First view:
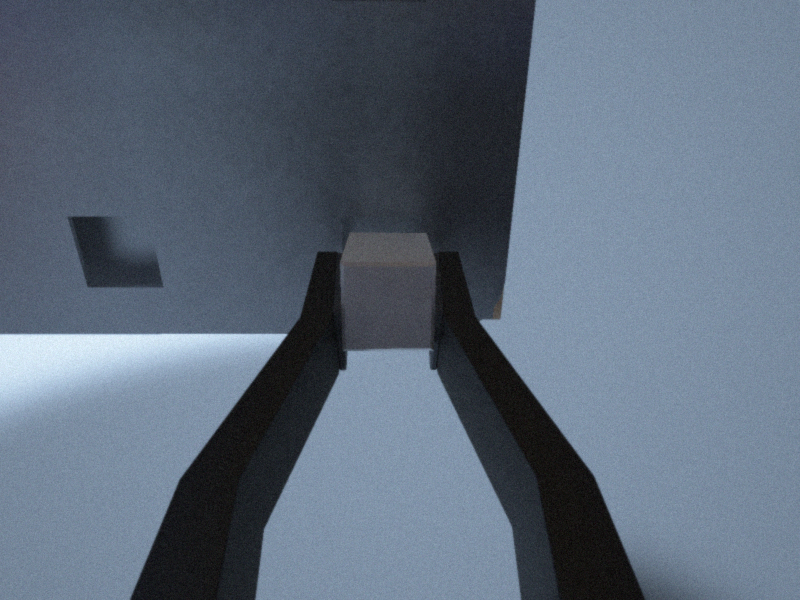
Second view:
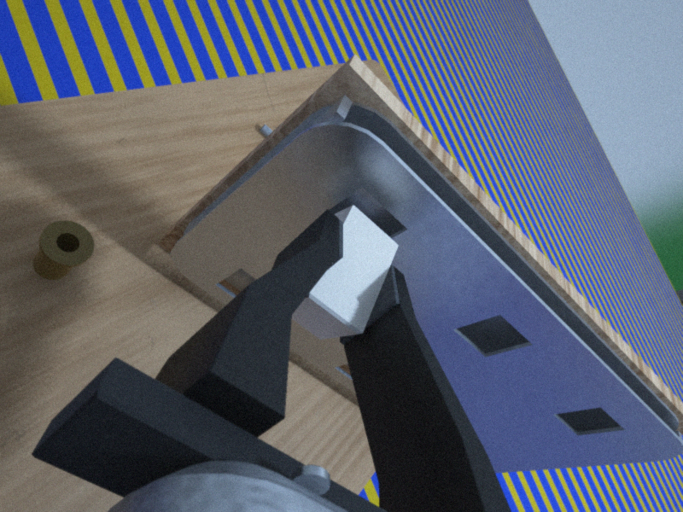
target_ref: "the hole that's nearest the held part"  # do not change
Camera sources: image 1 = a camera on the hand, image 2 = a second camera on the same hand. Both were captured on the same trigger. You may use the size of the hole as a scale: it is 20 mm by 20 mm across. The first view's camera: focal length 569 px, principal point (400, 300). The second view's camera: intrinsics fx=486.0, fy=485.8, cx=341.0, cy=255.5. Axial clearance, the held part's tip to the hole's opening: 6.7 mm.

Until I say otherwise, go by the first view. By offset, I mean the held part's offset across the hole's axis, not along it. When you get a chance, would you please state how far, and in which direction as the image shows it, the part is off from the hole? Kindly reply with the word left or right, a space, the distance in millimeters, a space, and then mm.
right 2 mm
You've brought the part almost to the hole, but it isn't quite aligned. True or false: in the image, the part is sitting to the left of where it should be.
False
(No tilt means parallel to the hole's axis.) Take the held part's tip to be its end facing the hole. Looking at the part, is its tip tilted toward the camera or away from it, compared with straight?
away
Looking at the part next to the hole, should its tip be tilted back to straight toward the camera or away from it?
Its tip should be tilted back toward the camera.
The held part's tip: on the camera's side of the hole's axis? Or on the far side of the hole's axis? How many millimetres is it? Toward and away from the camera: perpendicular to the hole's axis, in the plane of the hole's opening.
Far side, 1 mm
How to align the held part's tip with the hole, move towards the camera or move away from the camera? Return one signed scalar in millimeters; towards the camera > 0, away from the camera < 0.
+1
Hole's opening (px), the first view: (381, 253)
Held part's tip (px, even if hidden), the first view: (388, 269)
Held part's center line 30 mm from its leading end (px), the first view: (388, 306)
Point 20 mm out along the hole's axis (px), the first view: (380, 288)
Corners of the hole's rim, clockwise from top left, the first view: (340, 216), (420, 216), (418, 287), (344, 287)
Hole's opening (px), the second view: (362, 222)
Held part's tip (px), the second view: (356, 232)
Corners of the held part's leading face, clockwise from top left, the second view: (319, 222), (354, 205), (395, 242), (358, 255)
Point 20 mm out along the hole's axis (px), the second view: (347, 270)
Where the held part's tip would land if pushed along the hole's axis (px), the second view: (361, 217)
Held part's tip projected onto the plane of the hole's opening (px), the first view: (388, 257)
